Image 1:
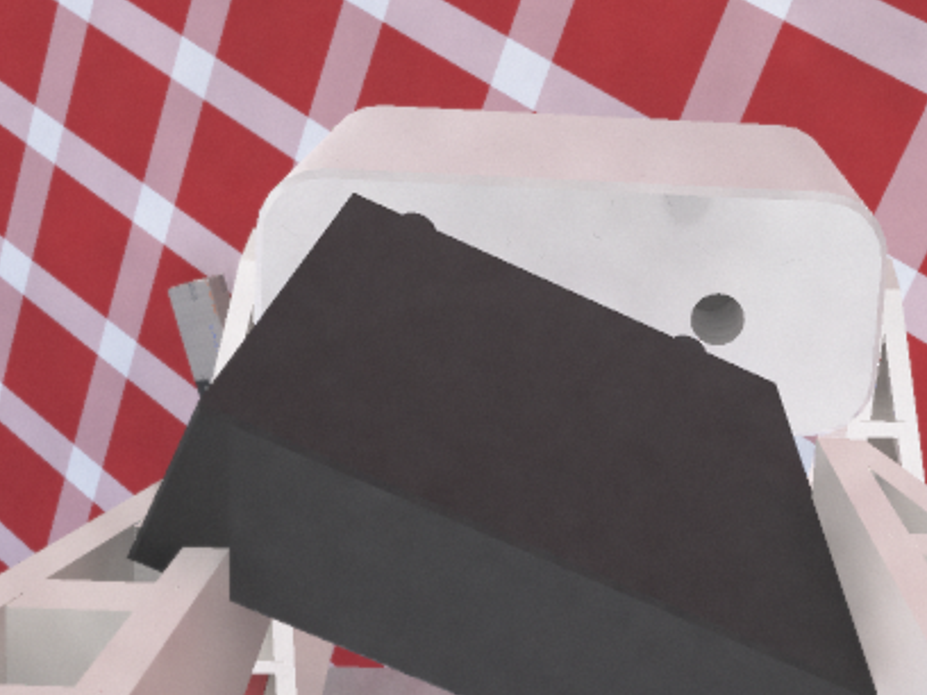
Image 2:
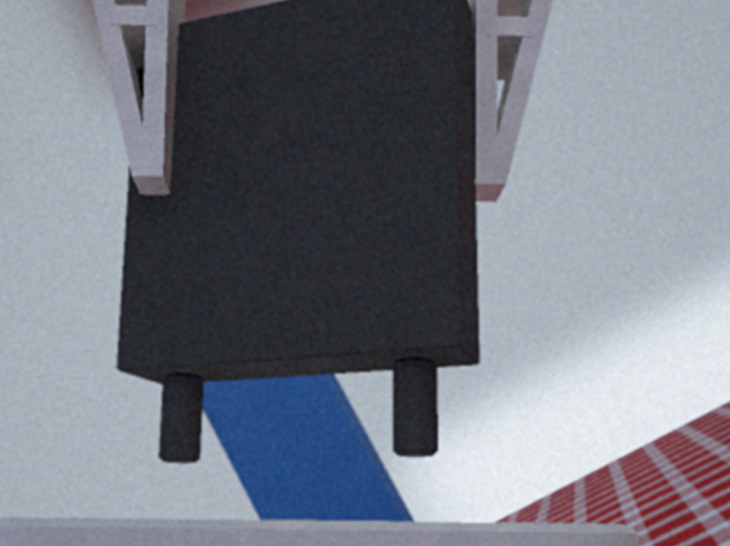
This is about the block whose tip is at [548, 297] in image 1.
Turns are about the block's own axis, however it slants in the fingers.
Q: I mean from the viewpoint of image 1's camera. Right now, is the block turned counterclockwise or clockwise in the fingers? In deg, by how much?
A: Clockwise, 23°
